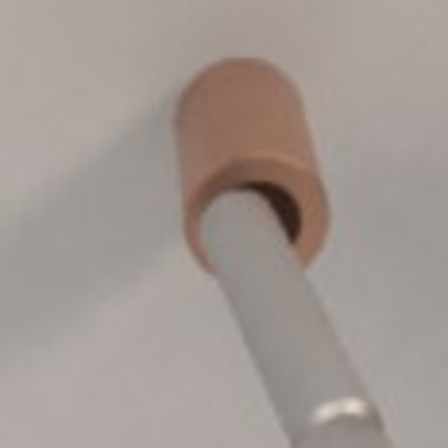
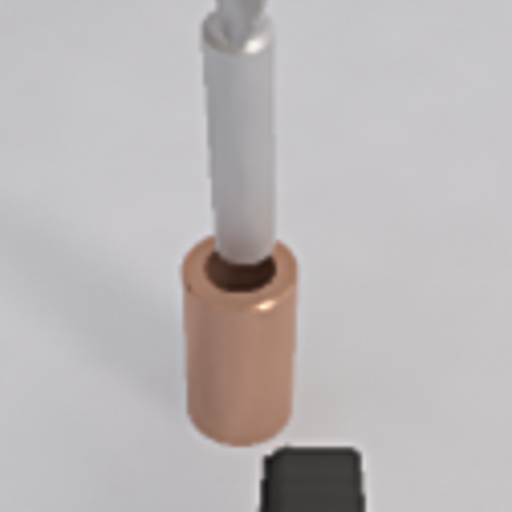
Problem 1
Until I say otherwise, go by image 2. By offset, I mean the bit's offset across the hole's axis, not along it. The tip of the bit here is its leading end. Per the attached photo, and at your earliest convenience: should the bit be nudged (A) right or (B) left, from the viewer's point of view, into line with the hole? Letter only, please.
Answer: B
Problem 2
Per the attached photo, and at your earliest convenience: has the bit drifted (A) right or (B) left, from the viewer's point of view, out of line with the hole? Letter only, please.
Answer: A
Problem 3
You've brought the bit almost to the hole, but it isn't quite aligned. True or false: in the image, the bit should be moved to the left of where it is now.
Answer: True
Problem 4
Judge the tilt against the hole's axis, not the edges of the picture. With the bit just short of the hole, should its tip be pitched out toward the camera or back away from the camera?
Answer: Out toward the camera
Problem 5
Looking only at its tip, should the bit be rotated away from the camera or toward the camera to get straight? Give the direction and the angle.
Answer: Toward the camera, 10°
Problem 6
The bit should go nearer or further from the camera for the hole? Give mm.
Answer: Nearer, 3 mm.
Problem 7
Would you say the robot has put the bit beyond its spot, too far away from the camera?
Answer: Yes
